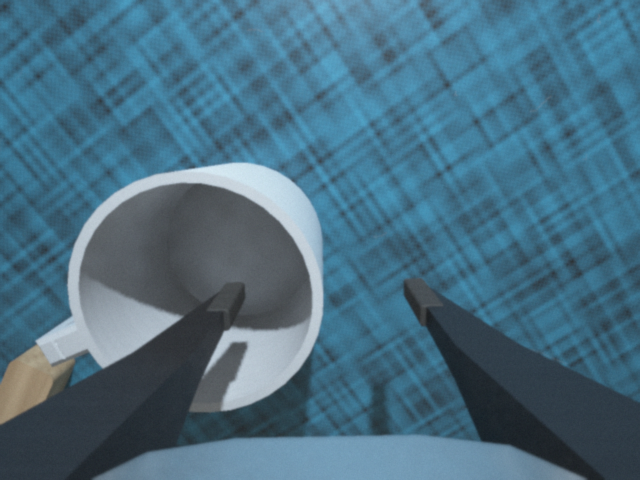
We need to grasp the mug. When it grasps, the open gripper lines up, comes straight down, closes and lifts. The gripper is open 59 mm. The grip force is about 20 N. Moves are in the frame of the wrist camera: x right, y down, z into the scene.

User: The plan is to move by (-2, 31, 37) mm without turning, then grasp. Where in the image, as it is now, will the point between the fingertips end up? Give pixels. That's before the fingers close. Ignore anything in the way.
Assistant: (320, 345)

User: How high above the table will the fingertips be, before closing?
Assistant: 37 mm

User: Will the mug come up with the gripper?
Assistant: No

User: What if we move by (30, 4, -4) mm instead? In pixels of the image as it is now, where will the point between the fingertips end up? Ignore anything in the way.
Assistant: (406, 301)

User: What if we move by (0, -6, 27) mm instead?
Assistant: (323, 267)
